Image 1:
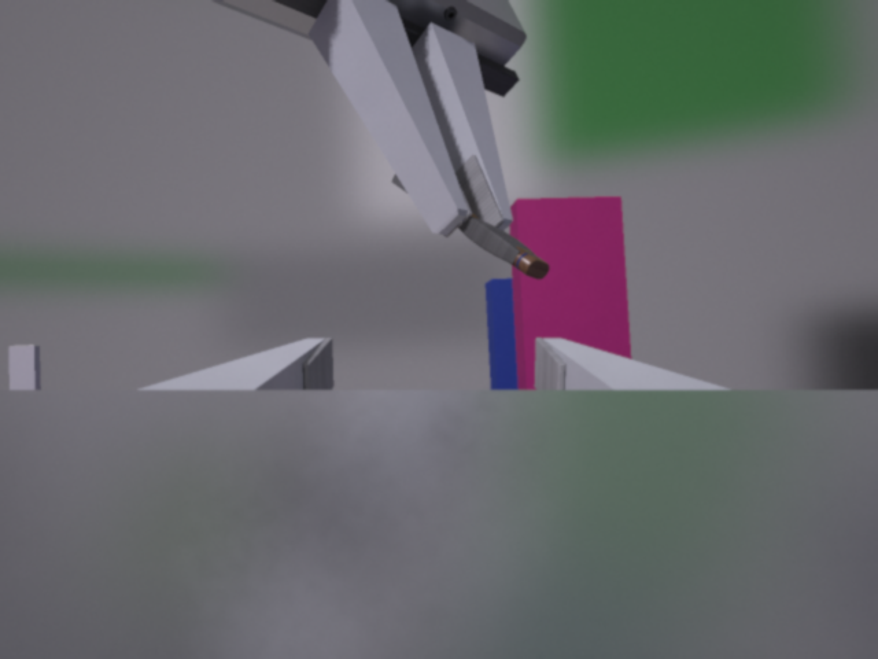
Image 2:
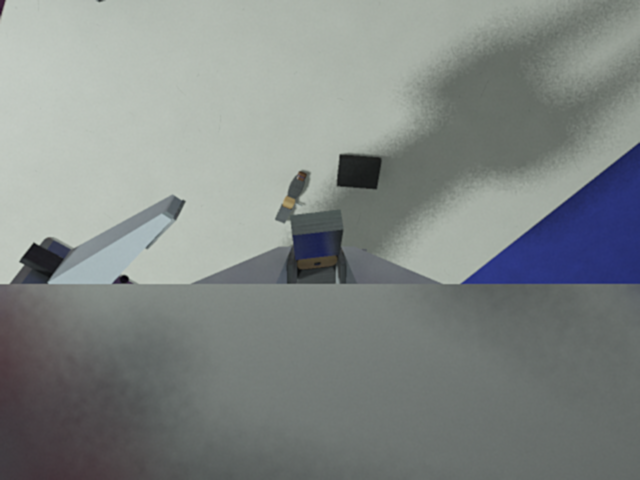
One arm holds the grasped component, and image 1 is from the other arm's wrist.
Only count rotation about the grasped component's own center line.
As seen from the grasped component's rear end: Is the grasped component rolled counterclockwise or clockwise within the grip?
Counterclockwise

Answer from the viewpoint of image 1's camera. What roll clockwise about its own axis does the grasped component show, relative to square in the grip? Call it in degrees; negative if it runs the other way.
7.1

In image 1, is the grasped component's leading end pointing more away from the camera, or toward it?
Toward
